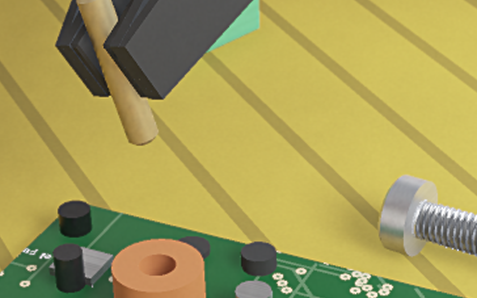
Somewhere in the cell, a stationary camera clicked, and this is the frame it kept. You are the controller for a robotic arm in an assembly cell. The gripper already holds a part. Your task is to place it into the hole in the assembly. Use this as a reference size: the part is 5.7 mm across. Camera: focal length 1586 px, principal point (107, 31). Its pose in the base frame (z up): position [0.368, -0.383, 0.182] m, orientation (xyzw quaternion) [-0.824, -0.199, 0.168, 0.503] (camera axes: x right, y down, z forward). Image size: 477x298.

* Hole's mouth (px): (157, 265)
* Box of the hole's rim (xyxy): [138, 254, 176, 275]
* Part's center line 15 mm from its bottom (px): (117, 66)
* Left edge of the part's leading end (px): (134, 143)
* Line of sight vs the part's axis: 65°
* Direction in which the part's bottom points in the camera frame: [0.32, 0.88, 0.36]
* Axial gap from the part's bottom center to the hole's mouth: 27.1 mm
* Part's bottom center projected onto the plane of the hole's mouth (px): (154, 267)
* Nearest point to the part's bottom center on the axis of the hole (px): (148, 138)

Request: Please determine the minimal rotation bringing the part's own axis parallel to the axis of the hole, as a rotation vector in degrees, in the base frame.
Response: [-4, 14, 0]

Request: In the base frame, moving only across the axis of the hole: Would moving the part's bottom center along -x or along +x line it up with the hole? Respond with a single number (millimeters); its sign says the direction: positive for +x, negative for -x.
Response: +0.2

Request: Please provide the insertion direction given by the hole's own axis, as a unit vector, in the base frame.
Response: [0.00, 0.00, -1.00]

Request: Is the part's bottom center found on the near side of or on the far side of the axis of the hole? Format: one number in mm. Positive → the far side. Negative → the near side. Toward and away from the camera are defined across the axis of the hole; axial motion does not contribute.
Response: -0.6

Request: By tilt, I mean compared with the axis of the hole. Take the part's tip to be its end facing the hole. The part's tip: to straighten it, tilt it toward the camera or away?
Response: Away, by 4°.
